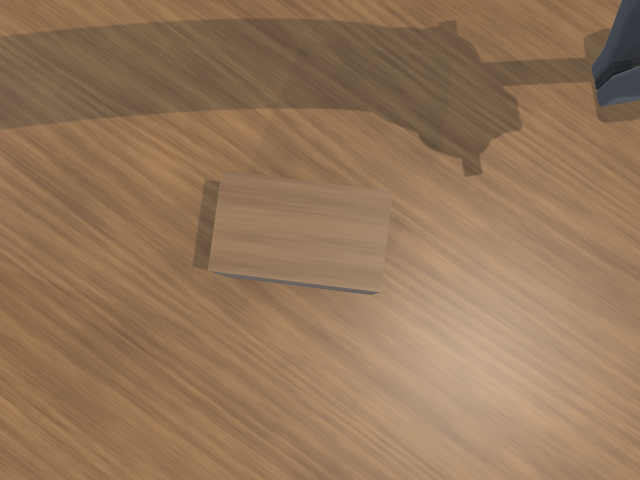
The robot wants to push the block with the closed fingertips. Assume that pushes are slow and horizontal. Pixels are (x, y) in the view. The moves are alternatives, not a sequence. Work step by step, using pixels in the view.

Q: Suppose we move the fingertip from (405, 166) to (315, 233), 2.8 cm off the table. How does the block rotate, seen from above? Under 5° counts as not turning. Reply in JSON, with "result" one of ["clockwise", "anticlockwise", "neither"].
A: Center of mass: (302, 238)
Looking along the push, its line passes 0.1 cm left of the center of mass.
The fingertip meets that side 46° from head-on, so it slides along it, and the force ends up left of the center of mass.
That turns it clockwise.
Answer: {"result": "clockwise"}

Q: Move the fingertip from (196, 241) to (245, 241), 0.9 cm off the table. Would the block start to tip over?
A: Center of mass: (302, 238)
The push is 0.9 cm up, and the edge of the base is 4.5 cm past the center of mass.
Tipping takes table friction over about 5.0, and most tables have less.
Answer: No
